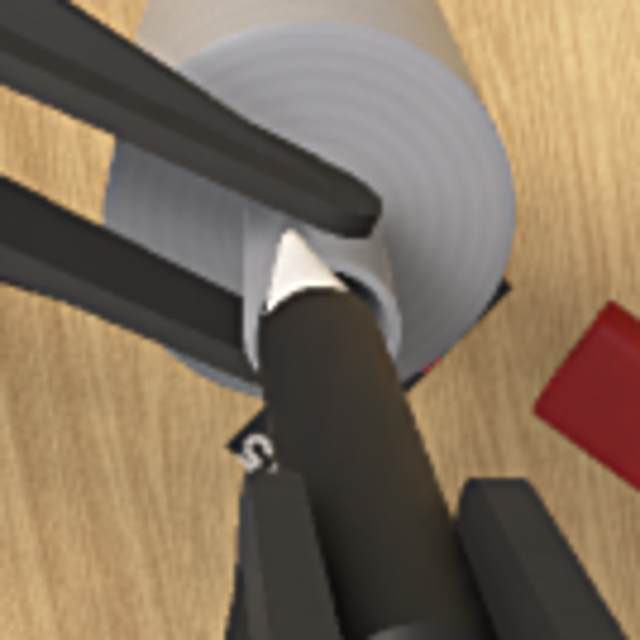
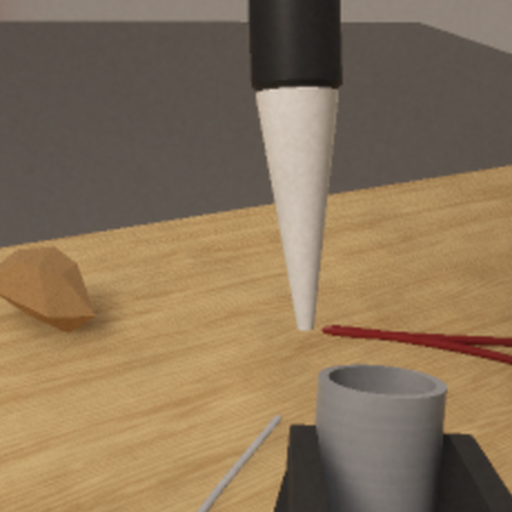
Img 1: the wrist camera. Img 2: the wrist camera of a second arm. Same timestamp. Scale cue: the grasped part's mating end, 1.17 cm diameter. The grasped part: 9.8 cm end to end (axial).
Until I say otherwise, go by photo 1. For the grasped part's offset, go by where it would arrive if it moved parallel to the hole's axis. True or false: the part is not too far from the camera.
True

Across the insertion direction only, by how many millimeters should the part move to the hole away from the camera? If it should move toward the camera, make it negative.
+17.2 mm

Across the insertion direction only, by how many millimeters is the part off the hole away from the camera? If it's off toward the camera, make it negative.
-17.2 mm

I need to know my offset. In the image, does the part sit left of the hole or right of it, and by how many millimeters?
Left of it, 2.8 mm

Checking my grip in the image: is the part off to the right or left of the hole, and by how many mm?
Left, 2.8 mm

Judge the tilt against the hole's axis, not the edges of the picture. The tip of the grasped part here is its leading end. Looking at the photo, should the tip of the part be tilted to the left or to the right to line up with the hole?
To the right.

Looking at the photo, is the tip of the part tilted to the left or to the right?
To the left.

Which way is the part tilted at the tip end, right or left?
Left

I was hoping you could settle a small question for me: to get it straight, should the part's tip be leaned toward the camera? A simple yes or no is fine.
Yes
